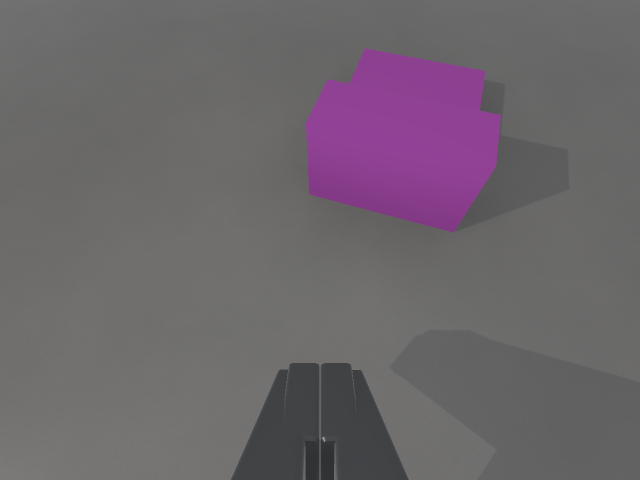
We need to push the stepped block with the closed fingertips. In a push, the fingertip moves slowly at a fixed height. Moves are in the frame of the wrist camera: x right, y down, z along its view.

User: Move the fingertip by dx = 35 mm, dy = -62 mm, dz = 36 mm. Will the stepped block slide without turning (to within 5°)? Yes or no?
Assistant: No

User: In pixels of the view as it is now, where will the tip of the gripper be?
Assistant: (424, 151)

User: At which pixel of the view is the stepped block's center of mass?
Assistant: (401, 134)

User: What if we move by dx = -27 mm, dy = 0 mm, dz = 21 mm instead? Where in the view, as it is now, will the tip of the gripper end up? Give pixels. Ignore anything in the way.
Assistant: (225, 353)

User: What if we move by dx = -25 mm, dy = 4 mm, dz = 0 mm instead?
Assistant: (208, 399)

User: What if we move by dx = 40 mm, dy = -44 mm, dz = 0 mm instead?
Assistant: (494, 188)

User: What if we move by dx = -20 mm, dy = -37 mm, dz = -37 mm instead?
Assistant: (150, 201)

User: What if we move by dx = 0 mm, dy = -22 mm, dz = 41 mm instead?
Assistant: (320, 271)

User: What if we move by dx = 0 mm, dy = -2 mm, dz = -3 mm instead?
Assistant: (320, 380)
